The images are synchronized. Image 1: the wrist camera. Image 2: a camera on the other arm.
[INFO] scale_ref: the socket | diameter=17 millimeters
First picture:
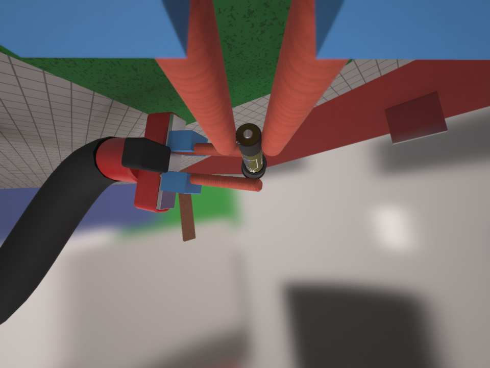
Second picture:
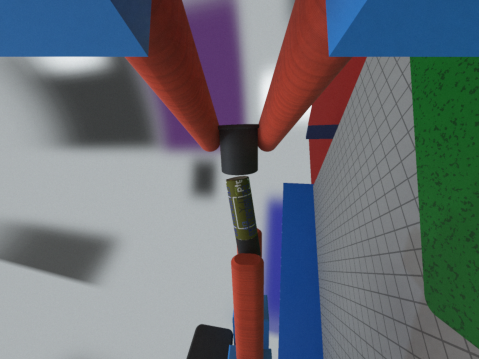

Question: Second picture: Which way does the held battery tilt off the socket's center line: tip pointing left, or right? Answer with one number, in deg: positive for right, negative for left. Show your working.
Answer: Tip at (237, 177)
30 mm back along its center line: (244, 225)
If it were straight, that would be at (238, 223)
The difference has a component of 5.9 px right
At about 1.6 px/mm, that's 5.9 / 1.6 = 3.7 mm
Its tail end leans asin(3.7 / 30) = 7° that way, so its tip points left
Answer: -7

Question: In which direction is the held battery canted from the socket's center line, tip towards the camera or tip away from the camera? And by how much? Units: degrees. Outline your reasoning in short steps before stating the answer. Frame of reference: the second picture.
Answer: Tip at (237, 177)
30 mm back along its center line: (244, 225)
If it were straight, that would be at (238, 223)
The difference has a component of 3.2 px towards the camera
At about 0.88 px/mm, that's 3.2 / 0.88 = 3.6 mm
Its tail end leans asin(3.6 / 30) = 7° that way, so its tip points away from the camera
Answer: 7° away

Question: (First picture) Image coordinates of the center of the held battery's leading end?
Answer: (254, 164)

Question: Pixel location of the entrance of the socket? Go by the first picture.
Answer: (254, 163)

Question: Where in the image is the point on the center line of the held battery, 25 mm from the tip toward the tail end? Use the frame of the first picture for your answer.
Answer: (251, 152)

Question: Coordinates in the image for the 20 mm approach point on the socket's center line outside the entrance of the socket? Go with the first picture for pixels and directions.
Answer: (255, 157)

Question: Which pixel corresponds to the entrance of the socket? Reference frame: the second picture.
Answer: (239, 170)

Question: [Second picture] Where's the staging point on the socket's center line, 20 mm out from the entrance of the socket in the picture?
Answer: (240, 202)

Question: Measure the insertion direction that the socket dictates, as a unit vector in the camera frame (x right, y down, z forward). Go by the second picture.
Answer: [-0.04, -0.97, -0.26]

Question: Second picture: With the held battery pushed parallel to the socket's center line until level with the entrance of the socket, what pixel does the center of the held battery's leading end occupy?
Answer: (236, 170)

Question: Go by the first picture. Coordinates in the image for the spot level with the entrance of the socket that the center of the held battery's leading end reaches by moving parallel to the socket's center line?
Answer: (254, 165)

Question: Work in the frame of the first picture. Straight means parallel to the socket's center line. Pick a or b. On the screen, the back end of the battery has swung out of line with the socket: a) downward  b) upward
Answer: b
